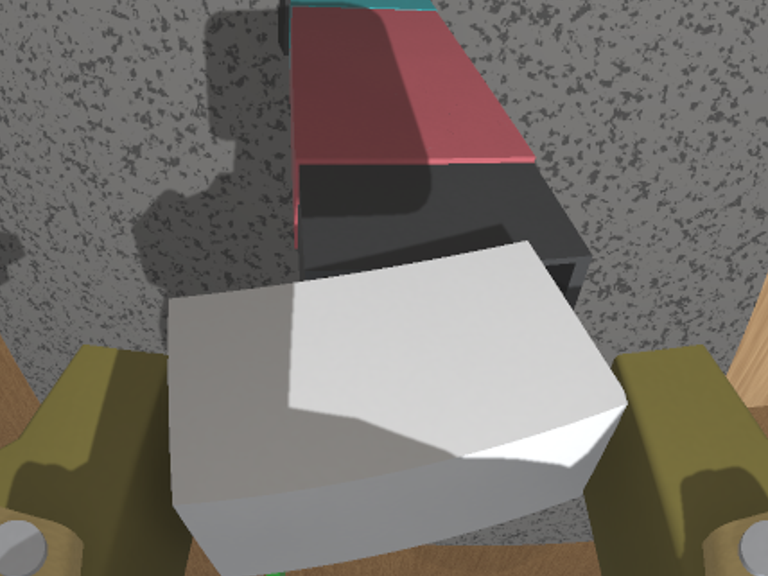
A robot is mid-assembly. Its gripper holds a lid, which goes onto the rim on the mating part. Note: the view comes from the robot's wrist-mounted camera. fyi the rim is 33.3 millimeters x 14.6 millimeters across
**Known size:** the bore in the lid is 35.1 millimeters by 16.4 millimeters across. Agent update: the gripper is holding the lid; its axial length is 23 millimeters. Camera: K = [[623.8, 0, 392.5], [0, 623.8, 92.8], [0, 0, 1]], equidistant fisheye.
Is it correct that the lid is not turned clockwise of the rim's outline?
Yes
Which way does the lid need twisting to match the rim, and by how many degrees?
Clockwise, 5°
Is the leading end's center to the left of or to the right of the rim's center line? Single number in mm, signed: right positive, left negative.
-11
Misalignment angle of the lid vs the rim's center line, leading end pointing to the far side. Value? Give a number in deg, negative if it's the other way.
-3
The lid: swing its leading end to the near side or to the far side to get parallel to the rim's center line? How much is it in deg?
Far side, 3°
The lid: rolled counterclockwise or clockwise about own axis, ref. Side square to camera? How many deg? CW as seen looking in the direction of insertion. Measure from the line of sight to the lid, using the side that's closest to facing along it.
Clockwise, 9°
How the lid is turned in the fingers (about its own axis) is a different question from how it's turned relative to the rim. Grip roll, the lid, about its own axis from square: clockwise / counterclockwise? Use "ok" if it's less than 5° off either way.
ok
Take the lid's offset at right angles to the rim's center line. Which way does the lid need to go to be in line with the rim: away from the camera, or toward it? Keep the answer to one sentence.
It needs to go away from the camera.
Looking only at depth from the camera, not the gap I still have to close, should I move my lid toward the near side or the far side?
Toward the far side.
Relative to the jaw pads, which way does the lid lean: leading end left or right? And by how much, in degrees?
Left, 15°
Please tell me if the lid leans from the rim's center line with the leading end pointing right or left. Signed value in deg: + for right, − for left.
-5
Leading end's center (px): (357, 331)
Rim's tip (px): (448, 312)
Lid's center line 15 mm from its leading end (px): (392, 444)
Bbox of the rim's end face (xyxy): [304, 255, 592, 359]
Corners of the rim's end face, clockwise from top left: (304, 270), (592, 255), (562, 339), (304, 359)
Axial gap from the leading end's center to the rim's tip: 2 mm
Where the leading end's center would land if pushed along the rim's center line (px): (355, 315)
